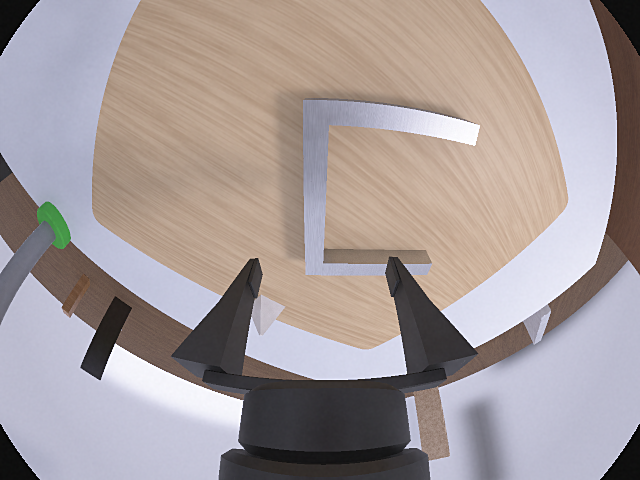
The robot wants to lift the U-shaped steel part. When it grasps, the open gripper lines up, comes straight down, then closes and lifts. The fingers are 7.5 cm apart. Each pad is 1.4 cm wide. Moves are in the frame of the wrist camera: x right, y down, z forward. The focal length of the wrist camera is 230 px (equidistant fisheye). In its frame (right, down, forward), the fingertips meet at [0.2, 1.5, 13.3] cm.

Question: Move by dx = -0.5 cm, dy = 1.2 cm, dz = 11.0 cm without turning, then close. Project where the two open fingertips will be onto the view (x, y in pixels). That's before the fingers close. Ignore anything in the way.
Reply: [282, 265] and [352, 265]

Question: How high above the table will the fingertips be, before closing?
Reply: 0.5 cm

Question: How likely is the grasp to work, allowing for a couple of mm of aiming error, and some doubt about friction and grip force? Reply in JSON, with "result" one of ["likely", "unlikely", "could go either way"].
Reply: {"result": "unlikely"}

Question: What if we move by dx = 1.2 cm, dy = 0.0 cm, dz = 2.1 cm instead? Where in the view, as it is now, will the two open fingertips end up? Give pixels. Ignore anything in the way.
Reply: [285, 262] and [394, 261]

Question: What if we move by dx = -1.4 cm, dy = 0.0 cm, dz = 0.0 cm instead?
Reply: [239, 265] and [364, 265]

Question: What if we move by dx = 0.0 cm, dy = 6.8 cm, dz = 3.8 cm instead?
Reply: [276, 343] and [369, 342]
